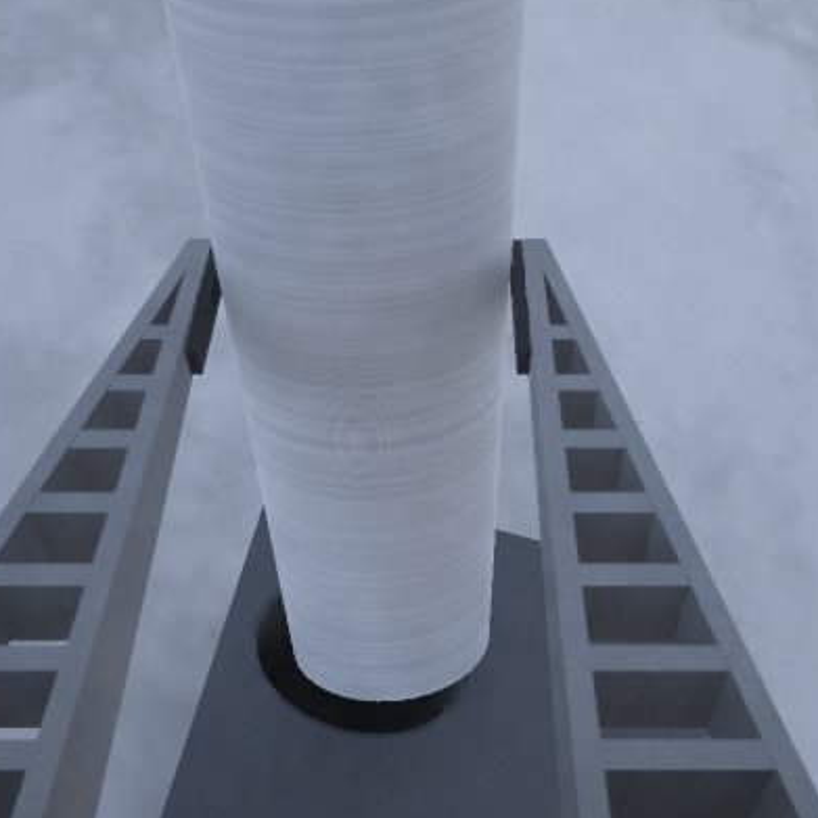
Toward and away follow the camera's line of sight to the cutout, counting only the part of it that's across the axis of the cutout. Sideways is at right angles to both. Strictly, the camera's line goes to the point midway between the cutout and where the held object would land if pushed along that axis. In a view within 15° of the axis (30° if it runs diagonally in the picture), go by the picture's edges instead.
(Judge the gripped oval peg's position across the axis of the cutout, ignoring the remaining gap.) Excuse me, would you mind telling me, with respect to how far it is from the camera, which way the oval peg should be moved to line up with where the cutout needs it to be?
Nearer the camera
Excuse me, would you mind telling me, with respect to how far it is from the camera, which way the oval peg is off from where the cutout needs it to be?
Too far from the camera
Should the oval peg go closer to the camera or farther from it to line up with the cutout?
Closer
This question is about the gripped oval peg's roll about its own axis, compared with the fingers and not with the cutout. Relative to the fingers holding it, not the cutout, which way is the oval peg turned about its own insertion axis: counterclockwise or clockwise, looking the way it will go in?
Counterclockwise
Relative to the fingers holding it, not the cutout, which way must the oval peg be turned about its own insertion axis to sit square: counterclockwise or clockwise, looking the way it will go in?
Clockwise
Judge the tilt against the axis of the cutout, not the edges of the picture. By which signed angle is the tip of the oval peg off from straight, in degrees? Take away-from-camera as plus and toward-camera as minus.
-7°
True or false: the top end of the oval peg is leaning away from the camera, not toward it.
True
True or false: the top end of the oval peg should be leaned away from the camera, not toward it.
False
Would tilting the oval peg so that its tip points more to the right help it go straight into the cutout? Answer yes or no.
no
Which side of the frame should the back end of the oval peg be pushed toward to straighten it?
Right
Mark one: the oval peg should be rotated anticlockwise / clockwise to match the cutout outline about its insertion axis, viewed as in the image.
clockwise
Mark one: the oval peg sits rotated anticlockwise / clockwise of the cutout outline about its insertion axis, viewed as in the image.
anticlockwise
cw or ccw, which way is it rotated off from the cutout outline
ccw
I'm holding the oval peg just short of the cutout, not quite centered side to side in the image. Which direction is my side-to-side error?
Rightward.
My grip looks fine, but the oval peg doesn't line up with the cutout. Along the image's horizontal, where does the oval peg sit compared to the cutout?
To the right of it.
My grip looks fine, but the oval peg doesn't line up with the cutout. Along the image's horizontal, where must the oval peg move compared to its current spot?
To the left of it.
